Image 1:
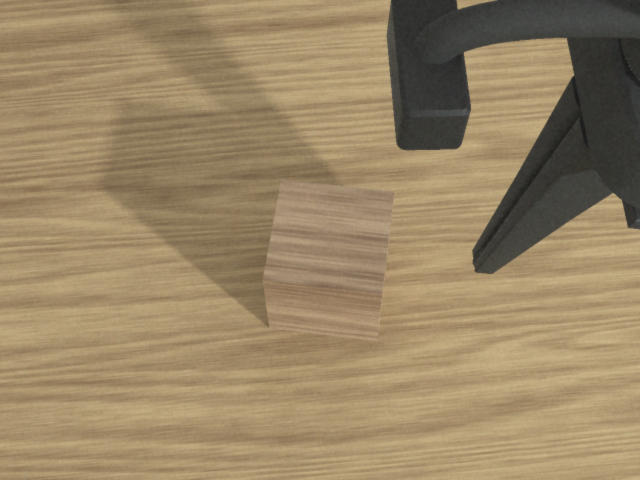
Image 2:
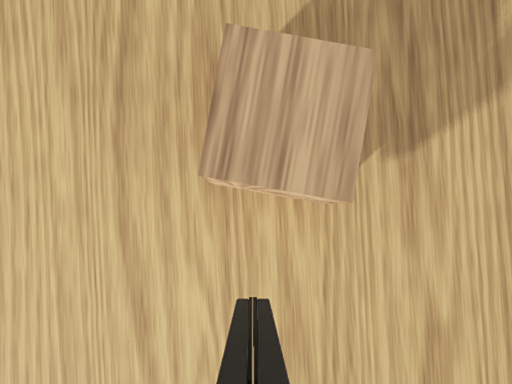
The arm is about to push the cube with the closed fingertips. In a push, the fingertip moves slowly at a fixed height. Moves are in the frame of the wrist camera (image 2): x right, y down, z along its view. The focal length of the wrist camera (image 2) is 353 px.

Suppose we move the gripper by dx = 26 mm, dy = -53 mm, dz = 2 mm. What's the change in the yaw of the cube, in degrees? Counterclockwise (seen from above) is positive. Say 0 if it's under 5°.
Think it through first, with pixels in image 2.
The push goes from (252, 307) to (318, 171).
In image 2, it goes mostly up.
The center of mass is at (282, 128). Projected to the push's height, it's at (285, 119).
The push's line passes right of the center of mass.
Pushing up, right of the center of mass, turns it counterclockwise.
Answer: 17

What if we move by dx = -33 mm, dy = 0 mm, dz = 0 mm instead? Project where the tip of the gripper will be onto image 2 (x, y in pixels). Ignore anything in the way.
(168, 307)

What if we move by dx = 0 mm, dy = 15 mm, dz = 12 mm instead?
(253, 333)

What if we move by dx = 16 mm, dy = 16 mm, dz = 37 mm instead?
(287, 316)

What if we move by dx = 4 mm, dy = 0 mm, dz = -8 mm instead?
(262, 314)

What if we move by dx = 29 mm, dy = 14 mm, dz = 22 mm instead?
(317, 322)

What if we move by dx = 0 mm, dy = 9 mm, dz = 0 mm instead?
(252, 330)
